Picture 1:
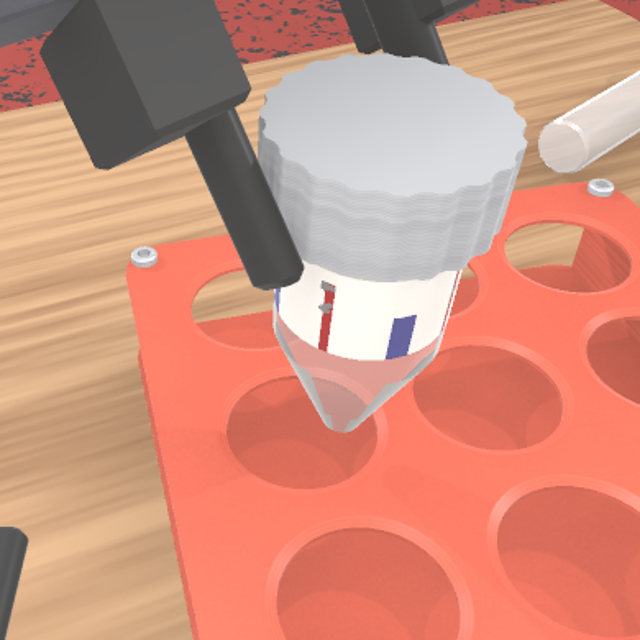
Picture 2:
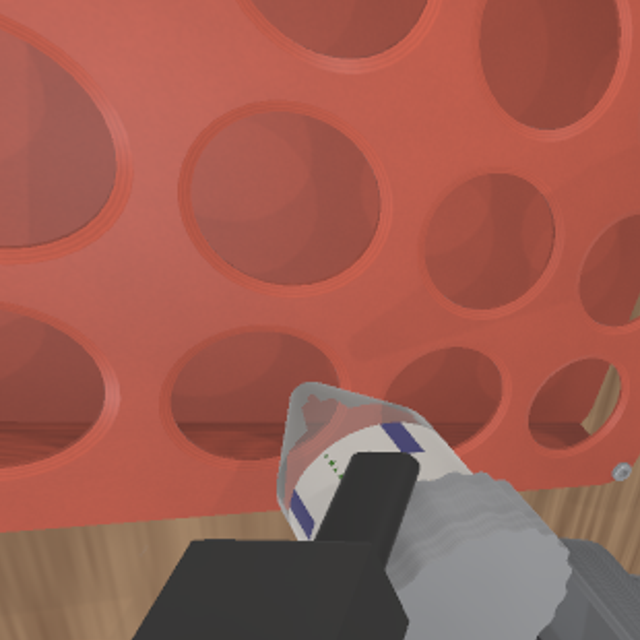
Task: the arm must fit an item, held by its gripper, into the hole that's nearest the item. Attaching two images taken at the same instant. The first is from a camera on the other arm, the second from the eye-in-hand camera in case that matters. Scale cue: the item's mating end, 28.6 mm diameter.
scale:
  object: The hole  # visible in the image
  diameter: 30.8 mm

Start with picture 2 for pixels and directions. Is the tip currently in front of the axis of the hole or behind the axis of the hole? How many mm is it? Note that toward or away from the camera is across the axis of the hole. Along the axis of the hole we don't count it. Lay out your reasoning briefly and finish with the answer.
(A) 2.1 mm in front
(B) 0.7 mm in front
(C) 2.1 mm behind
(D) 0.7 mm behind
Picture 2: tip at (309, 397), hole at (262, 402)
Picture 1: tip at (340, 417), hole at (301, 425)
Let g be the gap along the axis, d the offset away from picture 2's camera, and s the offset to the right in picture 2
s ≈ 8.1 mm
In picture 2 it looks 2.0 mm out along the axis: 0.57 g + 0.82 d - 0.04 s = 2.0
In picture 1 it looks 1.8 mm out along the axis: 0.67 g - 0.54 d - 0.51 s = 1.8
Solving: g = 7.1 mm, d = -2.1 mm
Answer: A
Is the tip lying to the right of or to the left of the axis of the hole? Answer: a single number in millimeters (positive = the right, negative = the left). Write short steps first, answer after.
Tip at (309, 397), hole at (262, 402)
Gap along the axis ≈ 7.1 mm
Pushed straight in, it lands at (299, 378)
Its miss has a component of 43.5 px to the right
Scale that way ≈ 5.39 px/mm
Offset = 43.5 / 5.39 = 8.1 mm
Answer: +8.1
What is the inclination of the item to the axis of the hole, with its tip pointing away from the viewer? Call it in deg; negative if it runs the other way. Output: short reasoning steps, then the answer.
If it were straight, the item would be seen about 36° from end-on
It's seen about 37° from end-on
Its rear end leans 37 - 36 = 1° away from the viewer, so its tip points toward the viewer
Answer: -1
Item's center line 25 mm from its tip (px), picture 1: (356, 325)
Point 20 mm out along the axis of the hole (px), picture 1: (305, 353)
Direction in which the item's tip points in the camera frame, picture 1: [-0.01, 0.68, 0.74]
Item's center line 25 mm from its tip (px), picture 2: (361, 469)
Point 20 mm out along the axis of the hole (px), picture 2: (290, 460)
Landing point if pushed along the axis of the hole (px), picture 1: (338, 441)
